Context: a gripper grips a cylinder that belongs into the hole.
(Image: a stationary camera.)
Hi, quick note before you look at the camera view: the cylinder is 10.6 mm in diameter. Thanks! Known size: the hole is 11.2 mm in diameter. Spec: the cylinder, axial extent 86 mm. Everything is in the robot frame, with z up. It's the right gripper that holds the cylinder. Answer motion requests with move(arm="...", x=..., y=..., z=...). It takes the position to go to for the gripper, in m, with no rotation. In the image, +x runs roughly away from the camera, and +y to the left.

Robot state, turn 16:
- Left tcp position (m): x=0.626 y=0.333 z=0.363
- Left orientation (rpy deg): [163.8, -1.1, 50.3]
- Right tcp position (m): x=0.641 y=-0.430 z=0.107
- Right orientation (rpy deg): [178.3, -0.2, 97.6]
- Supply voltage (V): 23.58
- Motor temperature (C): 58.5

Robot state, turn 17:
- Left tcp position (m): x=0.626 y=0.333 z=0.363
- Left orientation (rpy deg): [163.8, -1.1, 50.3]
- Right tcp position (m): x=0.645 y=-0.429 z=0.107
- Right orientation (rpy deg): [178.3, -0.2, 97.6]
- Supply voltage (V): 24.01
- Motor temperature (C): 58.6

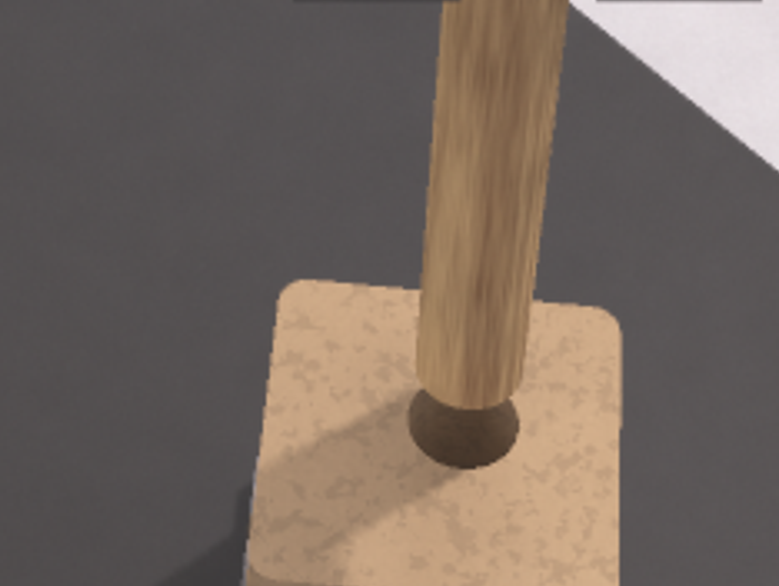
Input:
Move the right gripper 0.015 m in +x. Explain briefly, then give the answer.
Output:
Now at x=0.645 y=-0.429 z=0.107
Move by x=0.015 y=0.000 z=0.000
x: 0.645 + 0.015 = 0.660
y: -0.429 + 0.000 = -0.429
z: 0.107 + 0.000 = 0.107
So: move(arm="right", x=0.660, y=-0.429, z=0.107)

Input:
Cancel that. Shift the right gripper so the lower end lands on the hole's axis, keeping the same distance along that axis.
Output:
move(arm="right", x=0.644, y=-0.429, z=0.107)

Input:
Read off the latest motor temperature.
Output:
58.6 C
